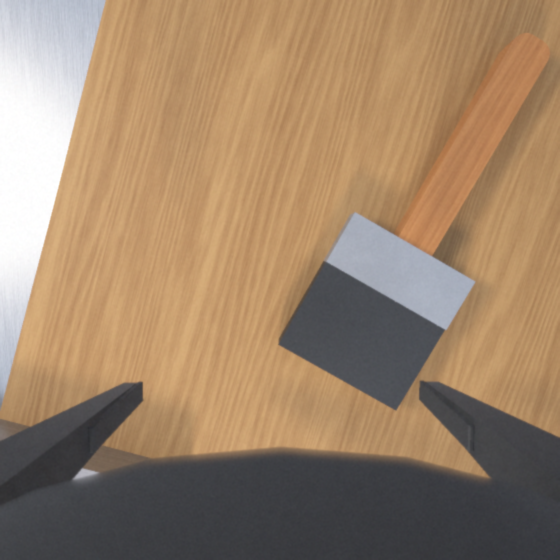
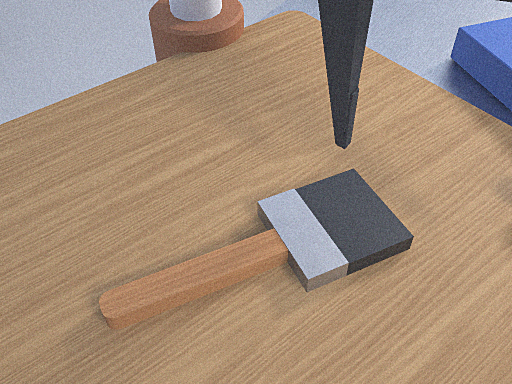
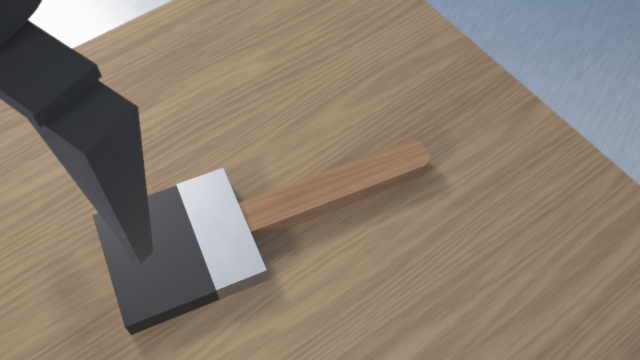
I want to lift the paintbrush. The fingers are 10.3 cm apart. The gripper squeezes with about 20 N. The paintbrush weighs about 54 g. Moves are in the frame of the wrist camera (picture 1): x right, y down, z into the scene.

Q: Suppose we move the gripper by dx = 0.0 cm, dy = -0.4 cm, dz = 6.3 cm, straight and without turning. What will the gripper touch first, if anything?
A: The paintbrush

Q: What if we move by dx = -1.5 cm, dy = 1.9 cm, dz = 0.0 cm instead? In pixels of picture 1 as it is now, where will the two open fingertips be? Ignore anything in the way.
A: (103, 441) and (378, 439)

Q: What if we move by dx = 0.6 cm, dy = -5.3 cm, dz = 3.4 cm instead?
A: (183, 254) and (406, 253)

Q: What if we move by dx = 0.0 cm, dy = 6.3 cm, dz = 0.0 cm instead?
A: (143, 558) and (418, 557)

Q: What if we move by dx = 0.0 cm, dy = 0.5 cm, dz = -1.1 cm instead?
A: (131, 413) and (430, 412)

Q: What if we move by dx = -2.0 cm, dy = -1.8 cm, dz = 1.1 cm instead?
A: (102, 337) and (359, 336)

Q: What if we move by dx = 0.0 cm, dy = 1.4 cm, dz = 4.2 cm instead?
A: (173, 395) and (387, 394)

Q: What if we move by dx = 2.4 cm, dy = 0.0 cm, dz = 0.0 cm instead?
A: (208, 390) and (483, 389)

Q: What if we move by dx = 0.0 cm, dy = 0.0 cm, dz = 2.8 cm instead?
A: (165, 372) and (396, 372)
